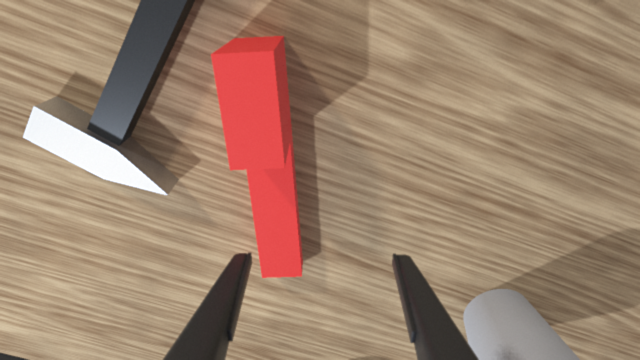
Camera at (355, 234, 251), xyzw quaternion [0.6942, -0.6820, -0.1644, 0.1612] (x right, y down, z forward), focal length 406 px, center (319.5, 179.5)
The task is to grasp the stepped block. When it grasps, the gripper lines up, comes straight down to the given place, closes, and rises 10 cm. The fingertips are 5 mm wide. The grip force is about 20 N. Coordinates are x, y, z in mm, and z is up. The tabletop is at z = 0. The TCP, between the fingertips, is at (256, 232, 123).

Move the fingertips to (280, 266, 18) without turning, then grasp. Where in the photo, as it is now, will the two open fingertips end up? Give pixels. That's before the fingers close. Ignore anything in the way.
(221, 115) and (313, 115)

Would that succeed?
Yes.
